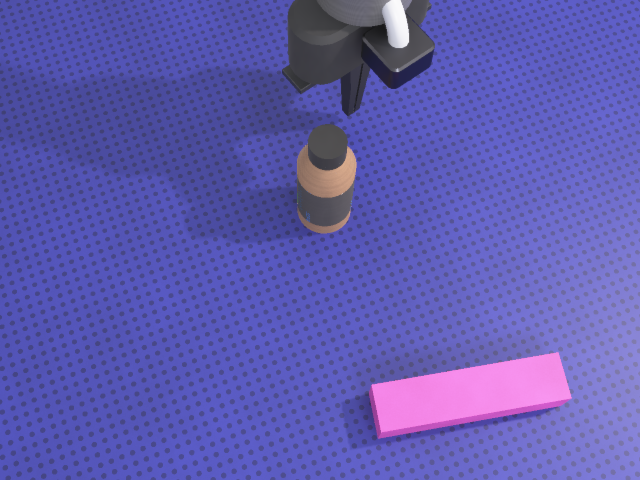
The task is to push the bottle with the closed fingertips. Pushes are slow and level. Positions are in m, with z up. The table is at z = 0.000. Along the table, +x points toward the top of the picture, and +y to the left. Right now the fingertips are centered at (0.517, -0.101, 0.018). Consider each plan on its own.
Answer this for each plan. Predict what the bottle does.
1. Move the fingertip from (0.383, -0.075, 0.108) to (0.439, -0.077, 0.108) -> It starts to tip over.
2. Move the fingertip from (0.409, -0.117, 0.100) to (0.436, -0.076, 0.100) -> It starts to tip over.
